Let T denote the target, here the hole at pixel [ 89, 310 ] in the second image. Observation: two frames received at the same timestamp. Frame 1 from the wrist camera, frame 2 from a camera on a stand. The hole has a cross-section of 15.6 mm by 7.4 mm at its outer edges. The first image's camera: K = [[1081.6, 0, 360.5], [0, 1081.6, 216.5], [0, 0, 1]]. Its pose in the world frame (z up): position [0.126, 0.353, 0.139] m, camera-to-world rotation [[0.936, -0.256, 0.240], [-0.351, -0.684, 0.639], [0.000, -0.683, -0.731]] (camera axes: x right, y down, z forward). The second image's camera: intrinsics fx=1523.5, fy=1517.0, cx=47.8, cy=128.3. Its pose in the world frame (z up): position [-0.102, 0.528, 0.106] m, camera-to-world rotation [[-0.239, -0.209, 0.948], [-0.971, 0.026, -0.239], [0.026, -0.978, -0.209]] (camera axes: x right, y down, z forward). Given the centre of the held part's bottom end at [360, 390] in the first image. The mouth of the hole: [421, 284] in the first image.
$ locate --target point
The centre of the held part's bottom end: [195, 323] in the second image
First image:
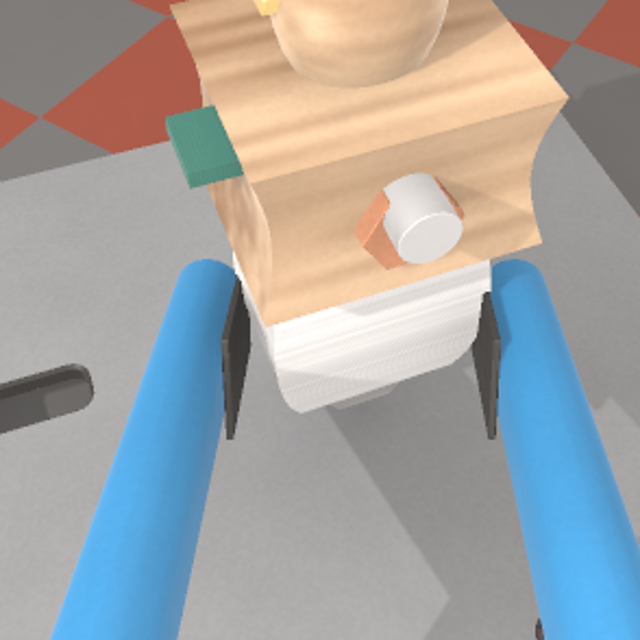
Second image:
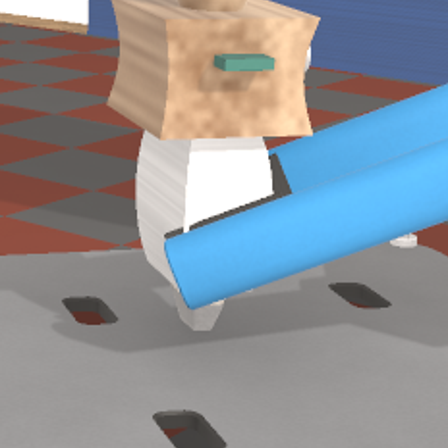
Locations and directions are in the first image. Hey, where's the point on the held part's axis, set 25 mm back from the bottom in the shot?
[360, 275]

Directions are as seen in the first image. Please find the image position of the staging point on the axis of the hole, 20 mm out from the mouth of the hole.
[427, 194]

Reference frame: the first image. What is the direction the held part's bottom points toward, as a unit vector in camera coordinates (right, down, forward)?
[0.00, 0.68, 0.73]

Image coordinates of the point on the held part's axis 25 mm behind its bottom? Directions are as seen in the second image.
[201, 194]

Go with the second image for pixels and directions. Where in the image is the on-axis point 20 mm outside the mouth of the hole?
[92, 212]

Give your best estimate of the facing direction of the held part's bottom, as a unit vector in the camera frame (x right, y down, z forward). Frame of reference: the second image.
[-0.03, 0.98, 0.21]

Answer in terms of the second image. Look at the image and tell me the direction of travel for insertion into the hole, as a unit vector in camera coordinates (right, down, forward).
[-0.03, 0.98, 0.21]

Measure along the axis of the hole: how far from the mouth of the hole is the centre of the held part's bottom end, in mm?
2.0 mm

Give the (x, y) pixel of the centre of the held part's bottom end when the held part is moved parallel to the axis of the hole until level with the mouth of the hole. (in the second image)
[195, 333]

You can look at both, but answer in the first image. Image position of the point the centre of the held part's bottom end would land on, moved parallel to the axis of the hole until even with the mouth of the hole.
[360, 398]

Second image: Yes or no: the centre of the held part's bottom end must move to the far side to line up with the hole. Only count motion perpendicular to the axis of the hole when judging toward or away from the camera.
yes

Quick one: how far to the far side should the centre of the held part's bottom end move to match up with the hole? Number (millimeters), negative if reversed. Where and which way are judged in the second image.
10.4

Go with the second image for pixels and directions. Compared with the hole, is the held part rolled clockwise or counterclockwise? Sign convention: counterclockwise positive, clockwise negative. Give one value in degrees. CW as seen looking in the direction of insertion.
1

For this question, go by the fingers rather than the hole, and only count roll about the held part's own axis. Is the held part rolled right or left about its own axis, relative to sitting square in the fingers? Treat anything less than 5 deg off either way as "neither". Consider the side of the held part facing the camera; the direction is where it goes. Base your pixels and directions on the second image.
right

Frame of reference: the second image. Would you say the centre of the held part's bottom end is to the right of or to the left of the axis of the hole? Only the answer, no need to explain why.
right

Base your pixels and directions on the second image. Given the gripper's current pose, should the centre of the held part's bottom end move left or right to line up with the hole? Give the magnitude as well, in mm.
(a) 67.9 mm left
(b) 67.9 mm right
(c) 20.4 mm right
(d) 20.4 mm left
d
